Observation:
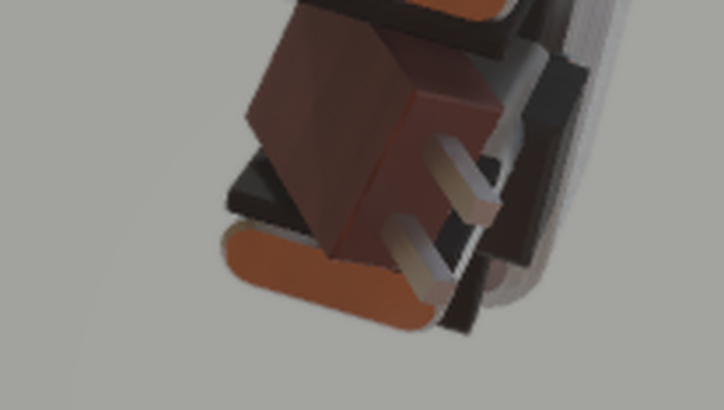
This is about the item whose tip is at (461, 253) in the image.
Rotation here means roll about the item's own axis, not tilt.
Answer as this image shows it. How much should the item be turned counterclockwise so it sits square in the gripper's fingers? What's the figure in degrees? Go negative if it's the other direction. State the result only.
+13

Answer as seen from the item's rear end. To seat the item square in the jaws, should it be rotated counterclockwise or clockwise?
Clockwise

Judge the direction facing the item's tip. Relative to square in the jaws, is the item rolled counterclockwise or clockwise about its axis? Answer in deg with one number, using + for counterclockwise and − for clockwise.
-13

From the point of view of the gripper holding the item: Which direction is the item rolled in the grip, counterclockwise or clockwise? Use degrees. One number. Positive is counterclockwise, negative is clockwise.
+13
